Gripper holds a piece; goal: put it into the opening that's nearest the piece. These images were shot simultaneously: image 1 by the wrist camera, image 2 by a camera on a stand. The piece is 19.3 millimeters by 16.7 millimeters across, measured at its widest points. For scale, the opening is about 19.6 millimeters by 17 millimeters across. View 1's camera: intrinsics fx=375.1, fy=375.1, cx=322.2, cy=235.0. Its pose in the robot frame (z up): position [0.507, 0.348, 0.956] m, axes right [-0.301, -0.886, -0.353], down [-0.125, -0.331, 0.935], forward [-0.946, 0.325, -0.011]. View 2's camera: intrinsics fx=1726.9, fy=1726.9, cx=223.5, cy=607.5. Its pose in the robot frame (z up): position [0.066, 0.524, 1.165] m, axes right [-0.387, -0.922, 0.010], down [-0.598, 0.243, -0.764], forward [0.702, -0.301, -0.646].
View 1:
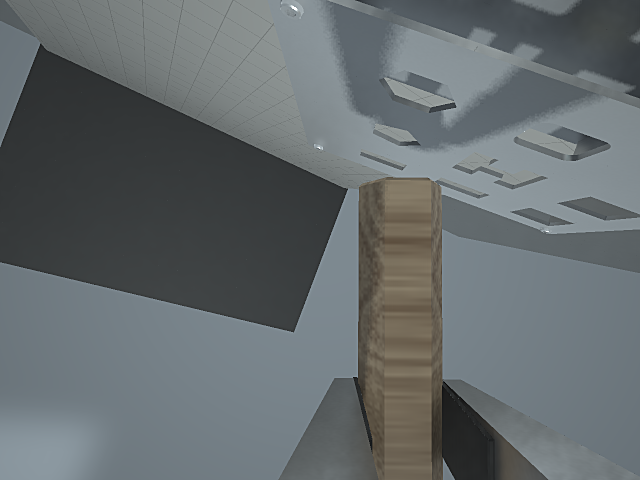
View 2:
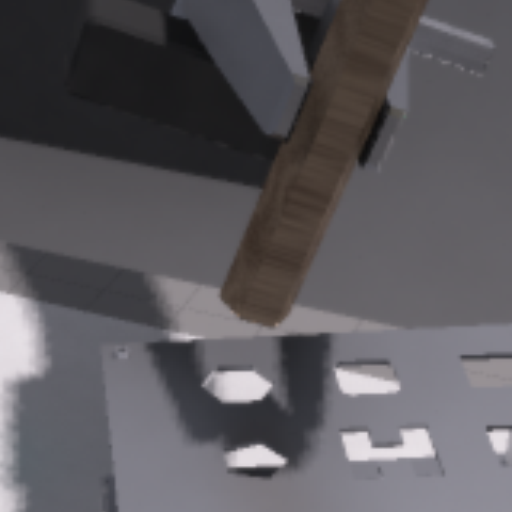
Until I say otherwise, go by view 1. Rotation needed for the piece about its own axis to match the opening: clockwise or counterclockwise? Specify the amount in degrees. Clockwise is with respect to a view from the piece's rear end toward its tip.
counterclockwise, 1°

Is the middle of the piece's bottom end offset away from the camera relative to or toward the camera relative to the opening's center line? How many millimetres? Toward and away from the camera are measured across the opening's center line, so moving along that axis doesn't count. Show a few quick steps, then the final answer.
View 1: tip at x=400, y=183, opening at x=417, y=93
View 2: tip at x=252, y=308, opening at x=238, y=383
Let g be the gap along the axis, d the offset away from view 1's camera, and s the offset to the right in view 1
s ≈ 3.6 mm
In view 1 it looks 19.5 mm out along the axis: 0.91 g + 0.41 d - 0.01 s = 19.5
In view 2 it looks 19.1 mm out along the axis: 0.84 g - 0.53 d + 0.11 s = 19.1
Solving: g = 21.8 mm, d = -0.7 mm
So: toward, 0.7 mm

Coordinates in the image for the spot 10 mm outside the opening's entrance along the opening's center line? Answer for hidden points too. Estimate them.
x=402, y=132

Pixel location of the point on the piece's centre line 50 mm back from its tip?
x=400, y=400

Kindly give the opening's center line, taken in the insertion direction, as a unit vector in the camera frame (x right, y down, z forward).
[0.35, -0.94, 0.01]

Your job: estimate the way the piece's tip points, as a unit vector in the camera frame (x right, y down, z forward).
[0.01, -1.00, 0.04]

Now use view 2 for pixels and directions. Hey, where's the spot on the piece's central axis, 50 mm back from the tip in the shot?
x=327, y=133

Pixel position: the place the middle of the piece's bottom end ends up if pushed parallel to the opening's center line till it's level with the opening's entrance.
x=250, y=380

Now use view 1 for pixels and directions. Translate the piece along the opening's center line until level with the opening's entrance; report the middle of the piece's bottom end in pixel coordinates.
x=432, y=96
